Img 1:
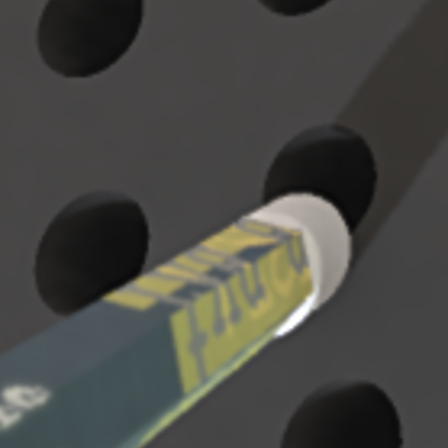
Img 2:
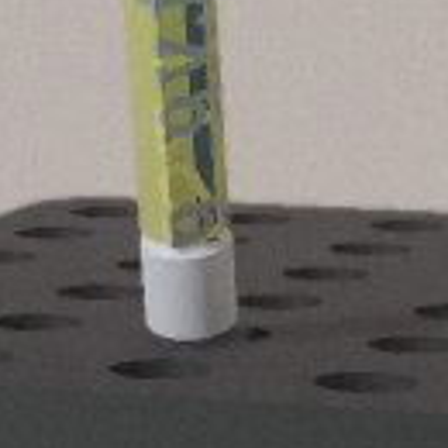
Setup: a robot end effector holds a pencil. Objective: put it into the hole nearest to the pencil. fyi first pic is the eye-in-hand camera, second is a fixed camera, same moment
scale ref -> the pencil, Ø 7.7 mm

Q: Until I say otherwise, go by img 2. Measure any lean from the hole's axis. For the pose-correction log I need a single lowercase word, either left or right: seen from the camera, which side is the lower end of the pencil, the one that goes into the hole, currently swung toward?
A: right
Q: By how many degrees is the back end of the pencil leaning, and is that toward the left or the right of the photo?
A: 4°, toward the left.
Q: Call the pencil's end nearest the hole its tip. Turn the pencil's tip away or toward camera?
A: toward
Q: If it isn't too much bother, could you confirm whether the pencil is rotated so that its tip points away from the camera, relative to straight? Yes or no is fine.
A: Yes
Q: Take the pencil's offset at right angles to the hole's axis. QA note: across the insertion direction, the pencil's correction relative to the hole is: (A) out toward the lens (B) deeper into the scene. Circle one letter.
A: B
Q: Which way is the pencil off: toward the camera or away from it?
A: Toward the camera, 3.6 mm.
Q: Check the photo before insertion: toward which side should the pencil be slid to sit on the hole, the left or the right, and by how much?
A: The right, 2.6 mm
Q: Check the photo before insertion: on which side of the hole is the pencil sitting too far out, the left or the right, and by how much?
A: The left, 2.6 mm
